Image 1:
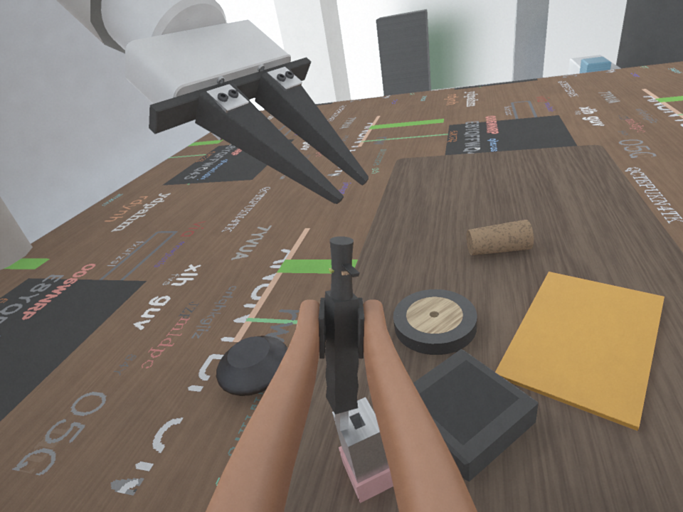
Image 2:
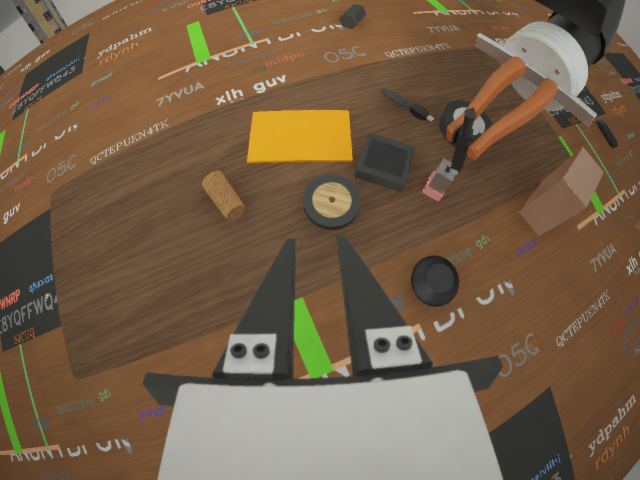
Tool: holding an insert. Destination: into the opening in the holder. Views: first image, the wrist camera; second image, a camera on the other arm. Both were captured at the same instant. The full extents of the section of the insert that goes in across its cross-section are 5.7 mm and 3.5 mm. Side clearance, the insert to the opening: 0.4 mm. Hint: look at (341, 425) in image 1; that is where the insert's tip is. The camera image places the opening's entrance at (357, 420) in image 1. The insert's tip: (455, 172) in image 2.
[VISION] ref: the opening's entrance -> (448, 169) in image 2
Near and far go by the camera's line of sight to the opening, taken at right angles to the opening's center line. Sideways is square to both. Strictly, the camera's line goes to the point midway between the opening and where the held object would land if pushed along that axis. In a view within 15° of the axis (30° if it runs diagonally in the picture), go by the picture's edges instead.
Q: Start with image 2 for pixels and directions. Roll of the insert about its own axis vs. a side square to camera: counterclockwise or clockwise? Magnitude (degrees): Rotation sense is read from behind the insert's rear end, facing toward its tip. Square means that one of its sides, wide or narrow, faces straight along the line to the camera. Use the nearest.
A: Can't tell exactly from this view: probably between 26.0° clockwise and 19.0° counterclockwise. A closer look or another angle would help.
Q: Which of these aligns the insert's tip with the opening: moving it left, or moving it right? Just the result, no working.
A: Left
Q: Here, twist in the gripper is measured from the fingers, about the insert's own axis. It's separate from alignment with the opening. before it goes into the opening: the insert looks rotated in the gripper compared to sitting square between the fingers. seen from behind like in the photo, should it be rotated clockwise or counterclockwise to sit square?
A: clockwise
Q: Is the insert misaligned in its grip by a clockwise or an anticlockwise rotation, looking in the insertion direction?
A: Anticlockwise
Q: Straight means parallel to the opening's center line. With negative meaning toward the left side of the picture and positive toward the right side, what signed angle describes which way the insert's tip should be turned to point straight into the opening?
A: -11.2°
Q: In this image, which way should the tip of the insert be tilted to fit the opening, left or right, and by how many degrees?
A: Left, 11.2 degrees
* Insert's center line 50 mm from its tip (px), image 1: (341, 308)
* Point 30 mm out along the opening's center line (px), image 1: (344, 366)
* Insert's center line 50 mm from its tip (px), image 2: (465, 135)
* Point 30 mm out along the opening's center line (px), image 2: (462, 149)
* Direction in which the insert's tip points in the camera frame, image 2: [0.24, 0.31, 0.92]
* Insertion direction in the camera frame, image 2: [-0.01, 0.31, 0.95]
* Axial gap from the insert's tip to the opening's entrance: 1.8 mm
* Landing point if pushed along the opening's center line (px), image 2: (454, 173)
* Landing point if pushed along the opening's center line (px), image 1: (342, 428)
